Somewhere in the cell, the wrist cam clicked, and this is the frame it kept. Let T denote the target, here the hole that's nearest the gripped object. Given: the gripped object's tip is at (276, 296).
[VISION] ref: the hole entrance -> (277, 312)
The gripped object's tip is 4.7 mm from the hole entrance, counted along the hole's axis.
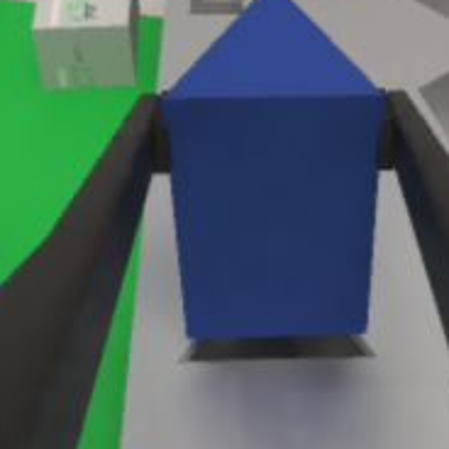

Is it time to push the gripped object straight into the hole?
Yes. It's lined up and straight, so guide it straight in.
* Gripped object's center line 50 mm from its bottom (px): (273, 93)
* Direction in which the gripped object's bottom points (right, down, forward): [-0.03, 0.75, 0.66]
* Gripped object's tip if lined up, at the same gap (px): (276, 296)
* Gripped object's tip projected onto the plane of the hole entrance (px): (277, 311)
